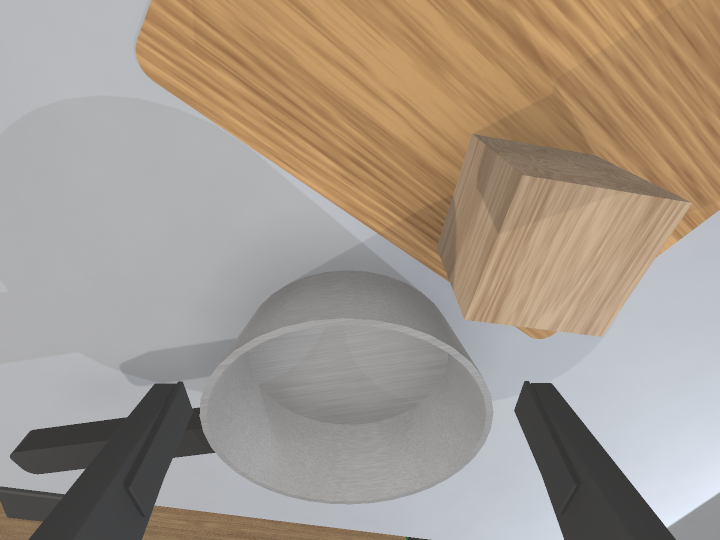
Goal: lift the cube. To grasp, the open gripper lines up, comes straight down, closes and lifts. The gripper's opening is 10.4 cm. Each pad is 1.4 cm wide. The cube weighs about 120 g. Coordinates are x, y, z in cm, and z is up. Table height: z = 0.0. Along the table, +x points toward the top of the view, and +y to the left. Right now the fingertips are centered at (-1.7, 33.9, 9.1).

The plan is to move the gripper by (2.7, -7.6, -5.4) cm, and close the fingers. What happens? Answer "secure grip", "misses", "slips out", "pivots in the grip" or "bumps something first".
secure grip
